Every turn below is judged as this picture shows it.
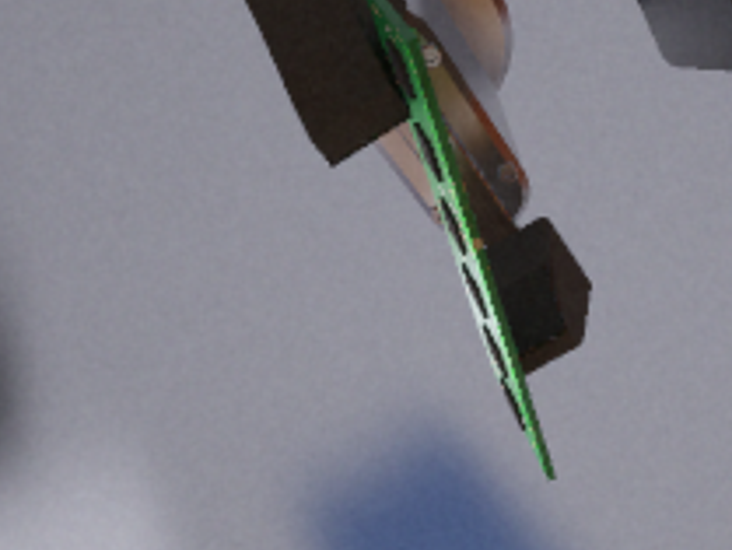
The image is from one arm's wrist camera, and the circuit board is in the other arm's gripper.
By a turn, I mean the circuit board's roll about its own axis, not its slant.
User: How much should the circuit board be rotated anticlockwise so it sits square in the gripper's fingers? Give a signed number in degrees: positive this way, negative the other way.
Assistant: 16.7
